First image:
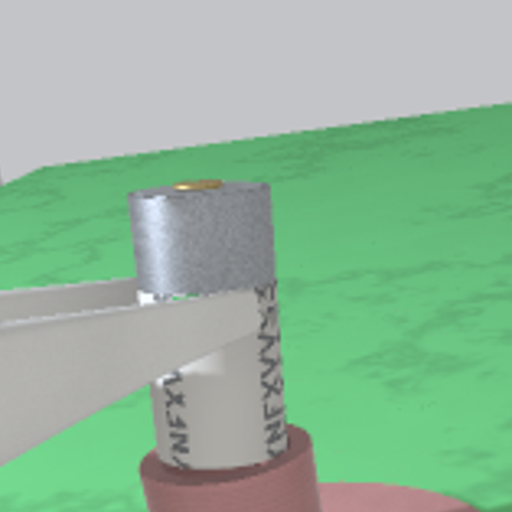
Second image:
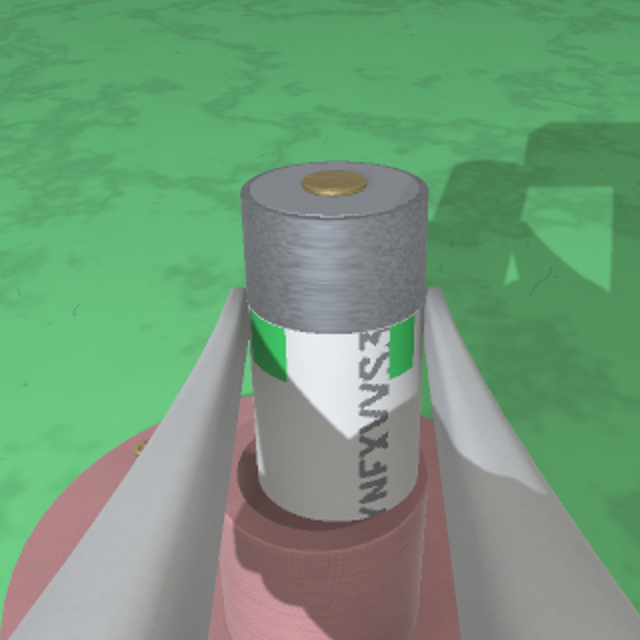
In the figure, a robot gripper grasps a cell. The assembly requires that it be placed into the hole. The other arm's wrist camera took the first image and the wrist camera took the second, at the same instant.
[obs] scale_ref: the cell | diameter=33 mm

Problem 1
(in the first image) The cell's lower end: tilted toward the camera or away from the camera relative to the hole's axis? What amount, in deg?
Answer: 3.2° toward
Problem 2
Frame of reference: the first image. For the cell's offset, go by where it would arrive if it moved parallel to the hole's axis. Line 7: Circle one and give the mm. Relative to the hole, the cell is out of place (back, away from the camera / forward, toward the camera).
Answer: Forward, toward the camera, 4 mm
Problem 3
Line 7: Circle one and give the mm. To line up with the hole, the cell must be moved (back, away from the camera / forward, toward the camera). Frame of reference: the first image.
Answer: Back, away from the camera, 4 mm
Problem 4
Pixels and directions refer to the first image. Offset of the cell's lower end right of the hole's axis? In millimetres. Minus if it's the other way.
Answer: -1
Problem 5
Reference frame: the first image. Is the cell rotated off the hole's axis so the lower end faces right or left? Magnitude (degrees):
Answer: 5.5° left
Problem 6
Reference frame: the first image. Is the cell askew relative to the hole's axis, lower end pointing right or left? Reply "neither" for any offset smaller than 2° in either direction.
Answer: Left
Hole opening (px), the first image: (224, 451)
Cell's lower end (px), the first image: (222, 450)
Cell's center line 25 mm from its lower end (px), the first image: (213, 349)
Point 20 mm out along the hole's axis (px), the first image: (210, 374)
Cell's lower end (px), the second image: (338, 469)
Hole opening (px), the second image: (319, 467)
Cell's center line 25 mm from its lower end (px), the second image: (336, 364)
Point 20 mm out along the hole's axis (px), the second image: (318, 392)
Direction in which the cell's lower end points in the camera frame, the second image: [0.01, 0.90, 0.43]
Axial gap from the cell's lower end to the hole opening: 2 mm
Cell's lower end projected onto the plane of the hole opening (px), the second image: (338, 475)
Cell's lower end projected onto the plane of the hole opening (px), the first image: (223, 457)
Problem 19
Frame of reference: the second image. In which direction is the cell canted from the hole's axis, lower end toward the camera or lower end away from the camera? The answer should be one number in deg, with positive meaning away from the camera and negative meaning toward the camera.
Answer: -6.4
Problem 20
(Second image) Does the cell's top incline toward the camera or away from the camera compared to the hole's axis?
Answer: Away
